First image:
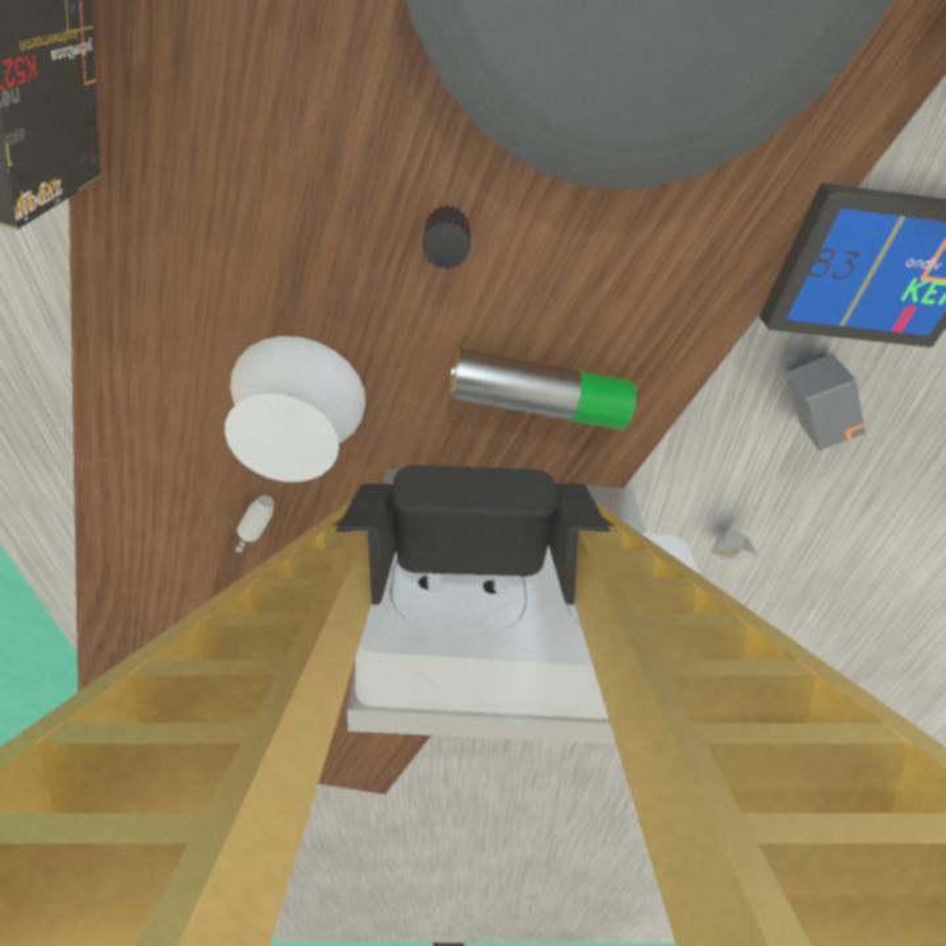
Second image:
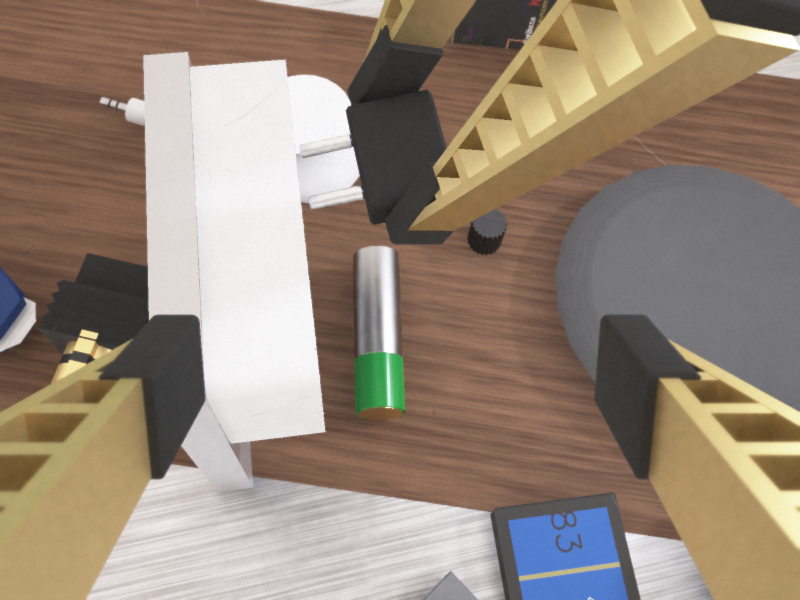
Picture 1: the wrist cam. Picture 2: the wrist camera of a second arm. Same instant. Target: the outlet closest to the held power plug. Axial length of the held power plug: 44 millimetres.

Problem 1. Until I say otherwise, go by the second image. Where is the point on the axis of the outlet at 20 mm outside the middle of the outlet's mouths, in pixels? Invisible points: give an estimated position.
[361, 169]
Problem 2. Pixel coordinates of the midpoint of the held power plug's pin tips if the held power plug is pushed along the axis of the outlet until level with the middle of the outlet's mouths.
[298, 177]
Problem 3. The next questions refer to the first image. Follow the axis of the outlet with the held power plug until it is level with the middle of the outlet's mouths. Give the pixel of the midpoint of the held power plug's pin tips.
[467, 591]
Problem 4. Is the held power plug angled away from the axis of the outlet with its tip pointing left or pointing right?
Right
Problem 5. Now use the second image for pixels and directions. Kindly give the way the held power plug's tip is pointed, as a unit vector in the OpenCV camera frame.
[-0.98, 0.21, -0.02]
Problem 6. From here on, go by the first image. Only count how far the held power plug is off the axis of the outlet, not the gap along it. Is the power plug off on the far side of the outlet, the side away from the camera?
No
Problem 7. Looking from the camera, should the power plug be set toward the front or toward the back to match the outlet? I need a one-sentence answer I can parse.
It should be set toward the back.
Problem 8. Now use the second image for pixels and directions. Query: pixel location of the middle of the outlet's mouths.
[297, 175]
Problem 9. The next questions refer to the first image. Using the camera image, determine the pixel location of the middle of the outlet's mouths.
[459, 584]
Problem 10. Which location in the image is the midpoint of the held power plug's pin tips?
[467, 586]
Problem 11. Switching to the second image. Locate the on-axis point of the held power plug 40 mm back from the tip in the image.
[431, 149]
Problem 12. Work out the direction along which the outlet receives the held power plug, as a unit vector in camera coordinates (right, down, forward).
[-0.99, 0.11, -0.10]
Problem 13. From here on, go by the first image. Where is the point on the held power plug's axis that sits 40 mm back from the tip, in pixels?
[474, 497]
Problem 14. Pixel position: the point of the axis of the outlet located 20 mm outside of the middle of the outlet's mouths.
[466, 538]
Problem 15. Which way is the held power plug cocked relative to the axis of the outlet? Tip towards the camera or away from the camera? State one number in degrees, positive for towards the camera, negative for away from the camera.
-7.1
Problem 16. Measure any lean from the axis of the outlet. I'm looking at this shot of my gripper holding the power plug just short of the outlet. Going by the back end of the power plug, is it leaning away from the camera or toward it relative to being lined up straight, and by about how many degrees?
Toward the camera, 7.1°
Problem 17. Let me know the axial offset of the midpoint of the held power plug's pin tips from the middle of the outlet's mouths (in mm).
2 mm
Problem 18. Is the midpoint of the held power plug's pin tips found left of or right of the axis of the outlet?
Right
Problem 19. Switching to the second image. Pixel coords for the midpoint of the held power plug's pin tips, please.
[304, 177]
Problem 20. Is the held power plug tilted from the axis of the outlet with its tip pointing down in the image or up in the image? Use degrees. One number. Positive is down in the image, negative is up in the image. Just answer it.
6.9
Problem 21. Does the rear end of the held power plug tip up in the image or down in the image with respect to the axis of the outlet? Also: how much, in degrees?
Up, 6.9 degrees
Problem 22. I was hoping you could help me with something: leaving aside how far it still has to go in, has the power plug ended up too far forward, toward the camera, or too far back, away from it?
forward
